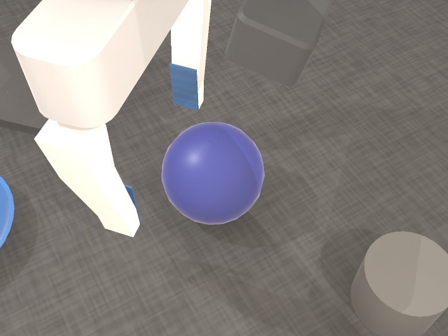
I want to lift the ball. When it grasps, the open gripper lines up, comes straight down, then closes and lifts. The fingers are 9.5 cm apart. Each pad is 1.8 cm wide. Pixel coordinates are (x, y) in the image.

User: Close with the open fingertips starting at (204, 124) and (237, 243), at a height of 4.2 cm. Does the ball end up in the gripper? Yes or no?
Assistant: Yes
